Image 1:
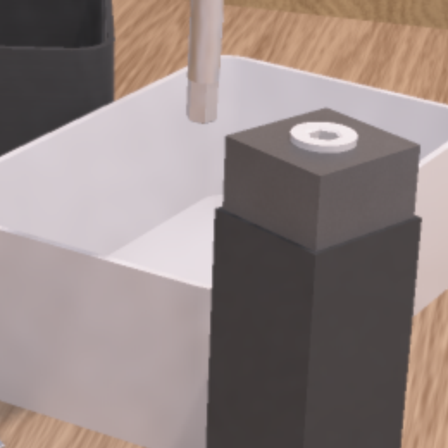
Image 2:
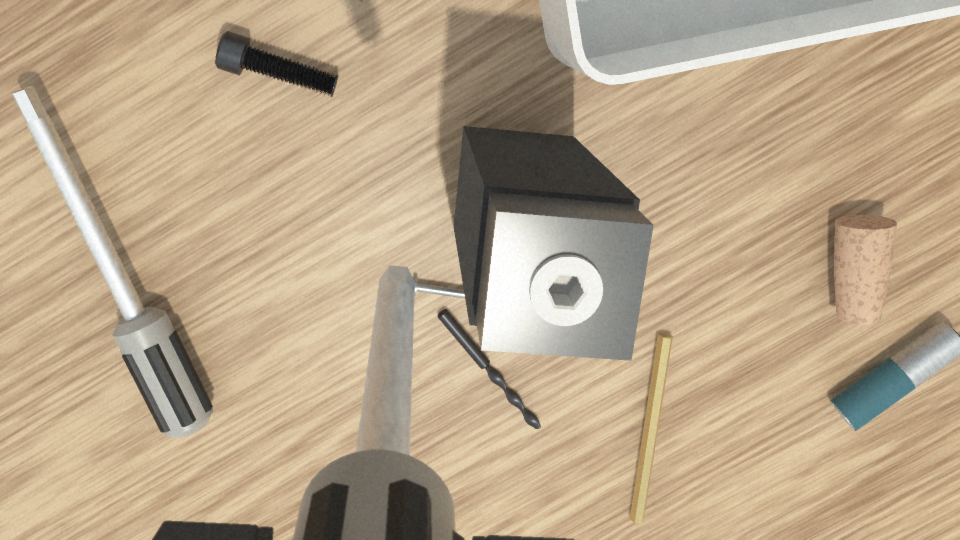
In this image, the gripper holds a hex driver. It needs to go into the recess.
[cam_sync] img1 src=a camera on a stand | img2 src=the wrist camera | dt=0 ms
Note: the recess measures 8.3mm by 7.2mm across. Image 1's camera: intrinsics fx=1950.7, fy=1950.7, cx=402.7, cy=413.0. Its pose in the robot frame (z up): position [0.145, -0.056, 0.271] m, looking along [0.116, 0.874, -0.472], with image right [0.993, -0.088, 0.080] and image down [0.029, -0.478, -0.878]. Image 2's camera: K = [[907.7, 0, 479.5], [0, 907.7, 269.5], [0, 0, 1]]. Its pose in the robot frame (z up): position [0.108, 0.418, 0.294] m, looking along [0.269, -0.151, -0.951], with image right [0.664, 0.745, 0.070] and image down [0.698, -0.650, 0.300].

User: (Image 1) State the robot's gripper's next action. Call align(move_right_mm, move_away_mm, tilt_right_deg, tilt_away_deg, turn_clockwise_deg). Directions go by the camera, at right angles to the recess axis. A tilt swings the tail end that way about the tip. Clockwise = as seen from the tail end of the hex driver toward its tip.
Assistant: align(29.3, 24.5, -1, 2, 0)
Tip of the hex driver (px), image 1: (201, 118)
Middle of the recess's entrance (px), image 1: (324, 133)
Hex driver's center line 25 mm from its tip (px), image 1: (206, 14)
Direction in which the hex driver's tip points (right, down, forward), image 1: [-0.10, 0.86, 0.50]
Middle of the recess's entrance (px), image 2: (566, 291)
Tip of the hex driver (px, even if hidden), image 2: (397, 279)
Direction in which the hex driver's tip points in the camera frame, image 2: [-0.06, -0.33, 0.94]
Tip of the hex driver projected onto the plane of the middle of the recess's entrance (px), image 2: (398, 264)
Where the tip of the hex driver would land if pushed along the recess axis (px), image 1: (199, 162)
